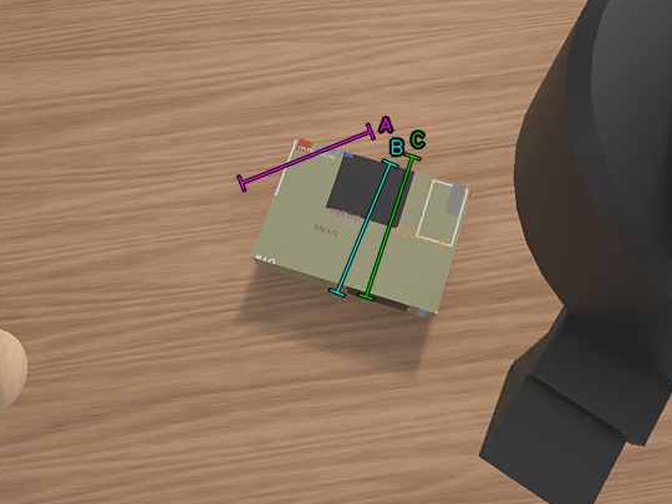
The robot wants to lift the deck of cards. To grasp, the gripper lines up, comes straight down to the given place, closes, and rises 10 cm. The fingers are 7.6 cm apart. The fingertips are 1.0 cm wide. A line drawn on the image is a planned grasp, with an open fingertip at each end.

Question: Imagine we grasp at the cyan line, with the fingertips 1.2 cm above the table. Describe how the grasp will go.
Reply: It's held firmly, and lifts cleanly.
